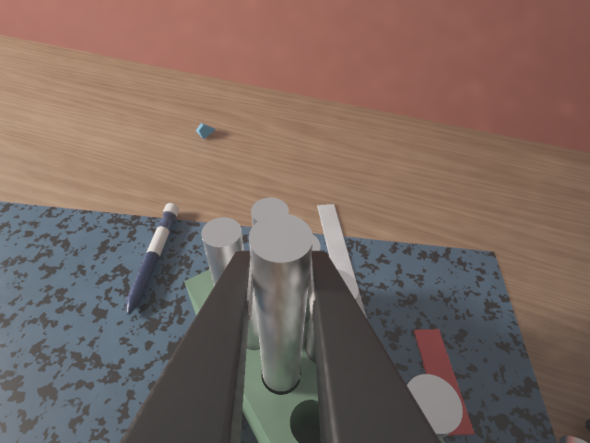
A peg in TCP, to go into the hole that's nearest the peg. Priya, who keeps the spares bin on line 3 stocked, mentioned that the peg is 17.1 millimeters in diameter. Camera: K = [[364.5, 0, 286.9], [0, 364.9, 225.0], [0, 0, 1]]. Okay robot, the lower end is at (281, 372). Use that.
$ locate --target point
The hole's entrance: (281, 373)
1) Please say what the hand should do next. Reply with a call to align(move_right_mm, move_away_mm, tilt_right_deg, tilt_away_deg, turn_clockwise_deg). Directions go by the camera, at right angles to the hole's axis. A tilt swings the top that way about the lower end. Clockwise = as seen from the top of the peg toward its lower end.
align(0.1, -0.4, 0, 0, 0)

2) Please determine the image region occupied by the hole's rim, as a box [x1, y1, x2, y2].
[261, 354, 301, 394]

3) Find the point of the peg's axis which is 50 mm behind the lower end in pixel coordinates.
(281, 319)

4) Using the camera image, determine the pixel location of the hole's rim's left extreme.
(261, 373)

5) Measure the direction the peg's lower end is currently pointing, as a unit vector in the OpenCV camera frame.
[-0.01, 0.67, 0.74]

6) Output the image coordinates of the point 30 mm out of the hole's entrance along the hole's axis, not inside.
(281, 345)

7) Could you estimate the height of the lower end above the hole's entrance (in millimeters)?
1.2 mm

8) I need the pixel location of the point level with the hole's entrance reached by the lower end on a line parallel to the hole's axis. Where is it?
(281, 372)

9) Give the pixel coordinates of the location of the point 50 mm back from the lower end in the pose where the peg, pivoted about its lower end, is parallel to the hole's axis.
(281, 319)
